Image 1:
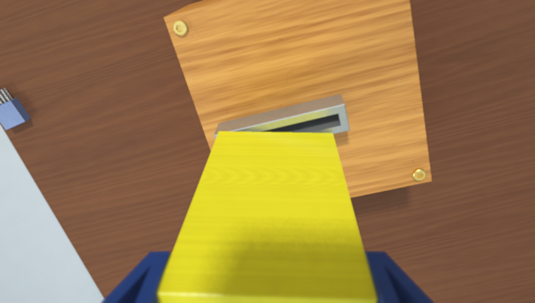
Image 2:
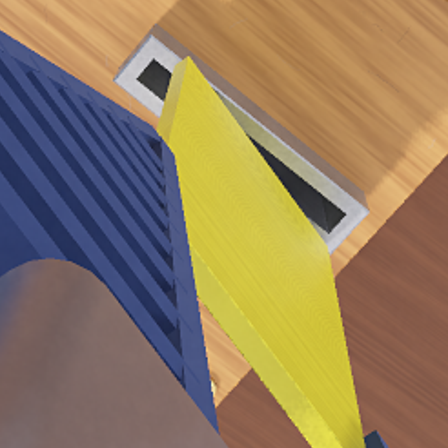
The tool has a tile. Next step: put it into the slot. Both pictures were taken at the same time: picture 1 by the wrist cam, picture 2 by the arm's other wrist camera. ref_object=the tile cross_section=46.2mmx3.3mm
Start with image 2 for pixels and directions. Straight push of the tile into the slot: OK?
Not yet. Turn the tile 15.0° counterclockwise, as seen from its back end. Shift the tile 2 mm left and 2 mm toward the top of the picture. Then guide it straight in.
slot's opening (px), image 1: (281, 133)
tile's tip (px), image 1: (275, 135)
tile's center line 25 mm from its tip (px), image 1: (273, 162)
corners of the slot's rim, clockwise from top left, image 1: (223, 140), (338, 113), (341, 125), (227, 151)
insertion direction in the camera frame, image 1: [0.04, -0.42, 0.91]
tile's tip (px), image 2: (252, 157)
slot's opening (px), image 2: (242, 147)
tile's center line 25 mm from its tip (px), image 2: (253, 195)
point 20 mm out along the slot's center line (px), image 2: (242, 176)
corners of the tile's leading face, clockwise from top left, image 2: (174, 65), (188, 55), (327, 246), (313, 255)
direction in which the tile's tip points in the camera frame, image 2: [0.03, -0.25, 0.97]
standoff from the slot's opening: 1 mm
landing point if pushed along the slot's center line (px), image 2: (252, 155)
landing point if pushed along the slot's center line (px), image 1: (275, 134)
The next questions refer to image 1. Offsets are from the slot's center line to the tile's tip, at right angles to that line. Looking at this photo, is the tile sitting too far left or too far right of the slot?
It's sitting too far left.
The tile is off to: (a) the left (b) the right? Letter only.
a
